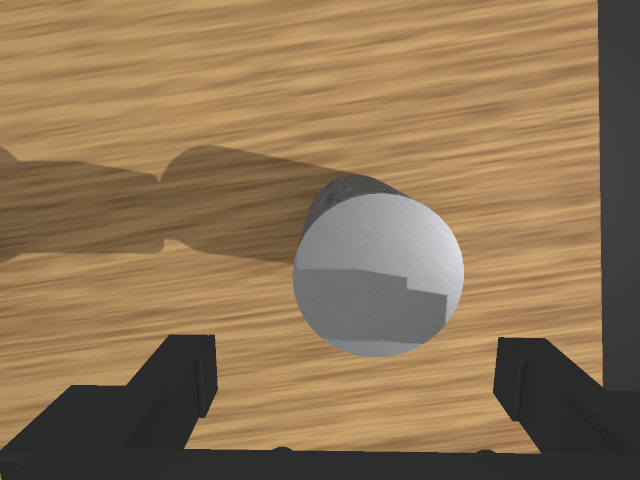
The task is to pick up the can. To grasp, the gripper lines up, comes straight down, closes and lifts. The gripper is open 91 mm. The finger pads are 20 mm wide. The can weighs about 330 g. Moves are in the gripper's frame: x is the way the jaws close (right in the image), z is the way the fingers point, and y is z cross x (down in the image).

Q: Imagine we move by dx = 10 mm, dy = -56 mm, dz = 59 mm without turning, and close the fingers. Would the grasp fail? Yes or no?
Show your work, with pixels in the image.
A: Open fingertips: (268, 179) and (476, 180)
Their height above the table: 92 mm
Way in: clear.
The fingers overlap it by 30 mm from their tips.
They meet a corner or a slope.
That's too steep for friction to hold.
Answer: Yes
